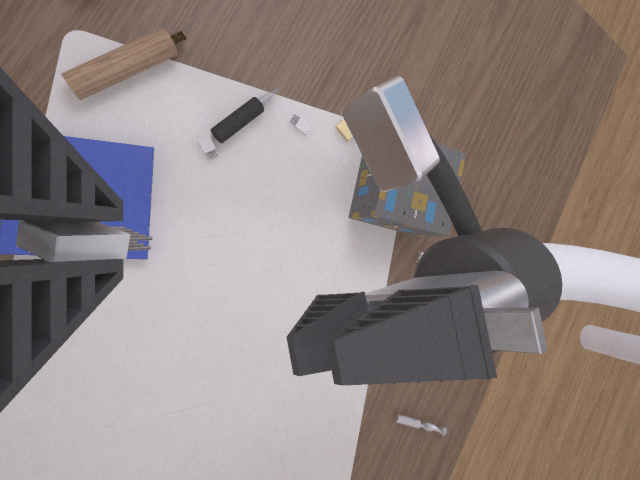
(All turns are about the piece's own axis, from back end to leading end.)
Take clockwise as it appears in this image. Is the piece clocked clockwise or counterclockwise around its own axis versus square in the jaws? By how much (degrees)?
16 degrees clockwise

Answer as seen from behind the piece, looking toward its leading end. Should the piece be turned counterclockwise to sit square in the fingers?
yes

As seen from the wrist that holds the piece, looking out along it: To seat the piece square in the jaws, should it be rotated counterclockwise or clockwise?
counterclockwise

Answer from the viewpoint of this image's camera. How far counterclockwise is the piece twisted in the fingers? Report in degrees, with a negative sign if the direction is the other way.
-16
